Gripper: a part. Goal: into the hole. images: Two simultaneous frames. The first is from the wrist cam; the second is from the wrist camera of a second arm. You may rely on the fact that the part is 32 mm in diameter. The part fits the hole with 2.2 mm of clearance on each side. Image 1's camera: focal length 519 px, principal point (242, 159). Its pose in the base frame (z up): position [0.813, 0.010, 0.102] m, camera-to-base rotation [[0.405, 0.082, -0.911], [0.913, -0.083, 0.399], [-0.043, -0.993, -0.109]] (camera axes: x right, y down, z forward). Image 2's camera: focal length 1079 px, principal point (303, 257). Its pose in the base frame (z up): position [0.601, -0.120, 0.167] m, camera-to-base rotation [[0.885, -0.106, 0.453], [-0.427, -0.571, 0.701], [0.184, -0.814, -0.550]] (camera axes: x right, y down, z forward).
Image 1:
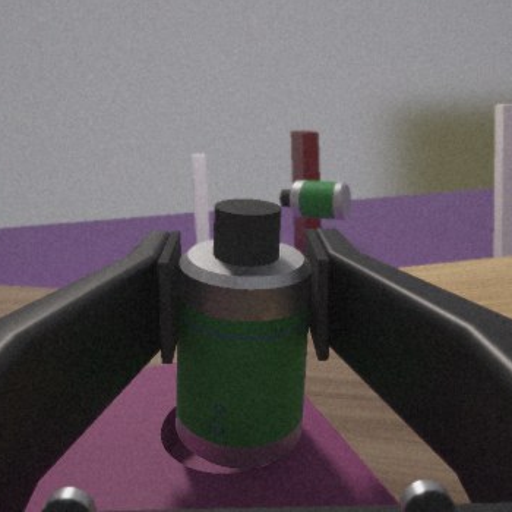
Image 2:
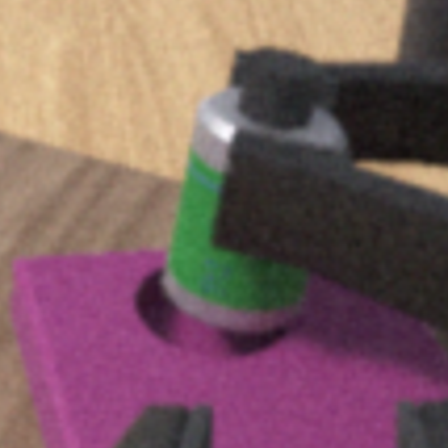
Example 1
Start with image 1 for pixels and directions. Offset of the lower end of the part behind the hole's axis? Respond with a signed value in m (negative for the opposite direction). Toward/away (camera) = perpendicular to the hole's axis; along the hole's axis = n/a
-0.0039

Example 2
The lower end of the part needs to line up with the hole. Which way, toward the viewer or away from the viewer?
away

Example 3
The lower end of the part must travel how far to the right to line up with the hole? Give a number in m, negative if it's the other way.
-0.0021

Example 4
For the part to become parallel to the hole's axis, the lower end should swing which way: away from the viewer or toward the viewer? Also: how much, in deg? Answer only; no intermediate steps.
2.8° toward

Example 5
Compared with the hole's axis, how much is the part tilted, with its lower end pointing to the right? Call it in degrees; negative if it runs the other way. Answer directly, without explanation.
-4.6

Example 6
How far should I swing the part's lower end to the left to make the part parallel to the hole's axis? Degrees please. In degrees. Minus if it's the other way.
-4.6

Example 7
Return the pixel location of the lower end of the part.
(238, 427)

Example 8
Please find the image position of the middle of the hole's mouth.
(230, 424)

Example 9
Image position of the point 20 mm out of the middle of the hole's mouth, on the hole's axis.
(226, 351)

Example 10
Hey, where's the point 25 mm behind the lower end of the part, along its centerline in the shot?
(242, 336)

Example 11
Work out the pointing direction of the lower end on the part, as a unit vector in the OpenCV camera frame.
[-0.04, 0.99, 0.15]

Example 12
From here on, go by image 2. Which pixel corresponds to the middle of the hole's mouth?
(214, 306)

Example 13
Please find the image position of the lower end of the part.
(231, 297)

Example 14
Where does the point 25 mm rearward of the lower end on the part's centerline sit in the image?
(253, 202)

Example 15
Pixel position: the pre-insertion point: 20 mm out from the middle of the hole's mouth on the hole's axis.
(226, 233)

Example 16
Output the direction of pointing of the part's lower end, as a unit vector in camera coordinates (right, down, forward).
[-0.23, 0.85, 0.47]

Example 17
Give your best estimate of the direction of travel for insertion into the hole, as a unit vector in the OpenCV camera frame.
[-0.18, 0.81, 0.55]

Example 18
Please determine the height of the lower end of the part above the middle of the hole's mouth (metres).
0.0014

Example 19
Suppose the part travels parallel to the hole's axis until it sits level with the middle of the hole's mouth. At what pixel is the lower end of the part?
(230, 302)

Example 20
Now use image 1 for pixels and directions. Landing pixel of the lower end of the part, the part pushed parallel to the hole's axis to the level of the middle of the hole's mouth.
(238, 433)

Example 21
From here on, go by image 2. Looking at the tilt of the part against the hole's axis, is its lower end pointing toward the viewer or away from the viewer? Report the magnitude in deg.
4.9° toward

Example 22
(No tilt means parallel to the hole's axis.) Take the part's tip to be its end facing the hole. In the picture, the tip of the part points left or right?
left

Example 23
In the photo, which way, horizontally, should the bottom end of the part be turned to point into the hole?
Right

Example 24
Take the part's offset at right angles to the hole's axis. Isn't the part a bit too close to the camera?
No

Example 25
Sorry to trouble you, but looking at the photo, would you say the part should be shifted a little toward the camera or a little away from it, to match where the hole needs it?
toward
